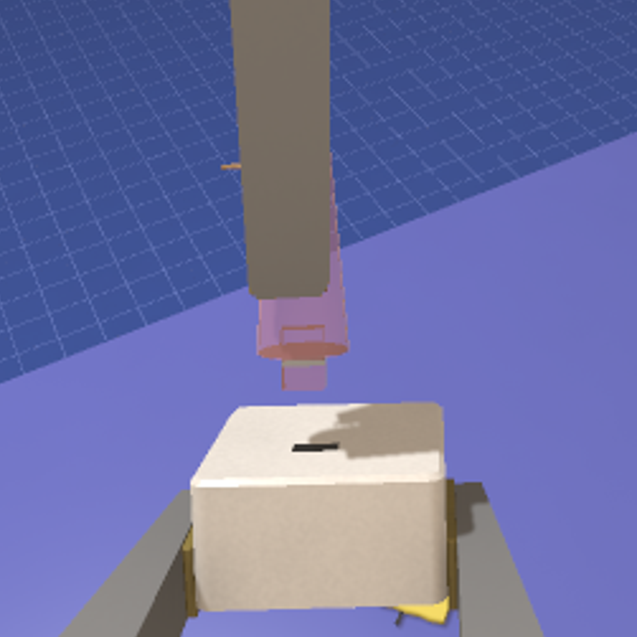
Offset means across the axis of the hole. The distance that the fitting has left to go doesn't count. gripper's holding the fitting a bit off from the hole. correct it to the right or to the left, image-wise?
to the right
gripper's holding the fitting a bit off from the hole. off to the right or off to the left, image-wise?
to the left
